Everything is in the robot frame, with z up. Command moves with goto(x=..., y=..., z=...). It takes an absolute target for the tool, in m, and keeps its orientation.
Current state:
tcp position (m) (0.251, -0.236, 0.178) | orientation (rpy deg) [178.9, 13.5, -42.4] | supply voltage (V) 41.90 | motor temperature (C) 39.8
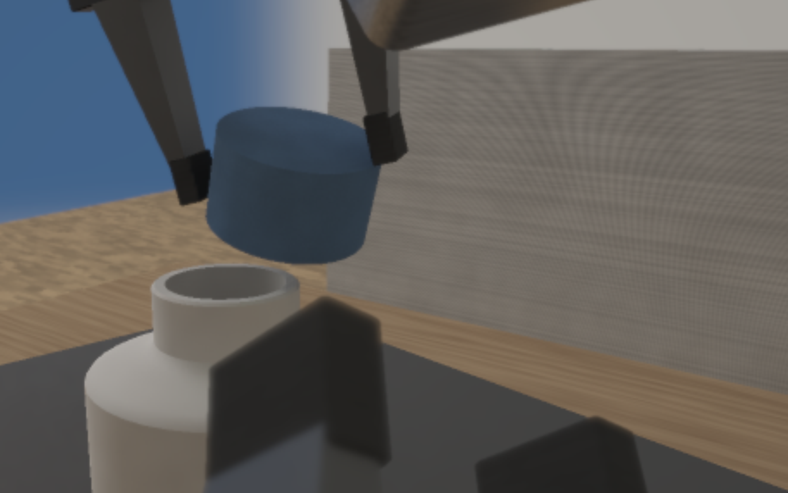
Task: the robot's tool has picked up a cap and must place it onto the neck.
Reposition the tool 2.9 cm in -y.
goto(x=0.251, y=-0.265, z=0.178)
